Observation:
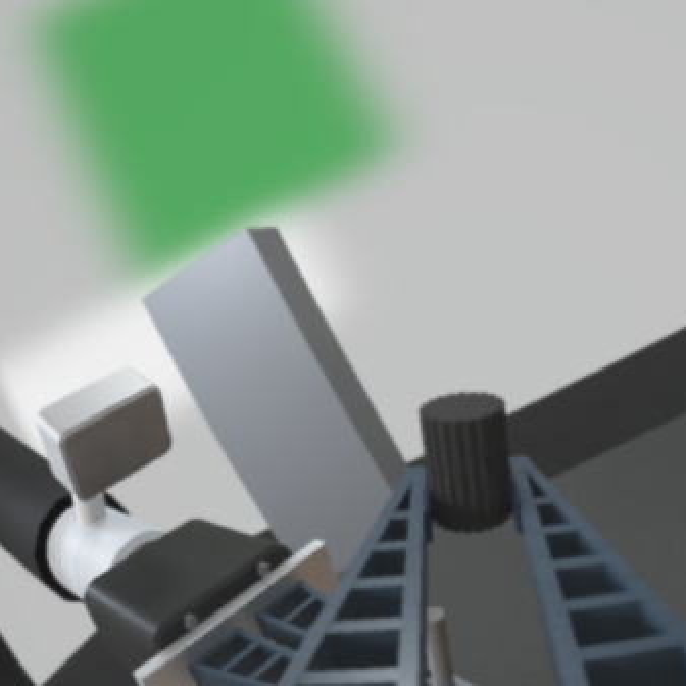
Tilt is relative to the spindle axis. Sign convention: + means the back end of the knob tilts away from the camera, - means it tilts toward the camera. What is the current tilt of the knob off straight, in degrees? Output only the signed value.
+3

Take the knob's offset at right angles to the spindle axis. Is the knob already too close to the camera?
Yes

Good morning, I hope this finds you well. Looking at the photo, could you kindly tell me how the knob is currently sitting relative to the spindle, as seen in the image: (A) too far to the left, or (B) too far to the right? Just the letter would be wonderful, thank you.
B

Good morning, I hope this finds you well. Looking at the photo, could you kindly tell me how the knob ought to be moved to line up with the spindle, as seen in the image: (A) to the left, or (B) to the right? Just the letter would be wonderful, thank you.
A

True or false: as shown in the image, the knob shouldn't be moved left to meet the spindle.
False
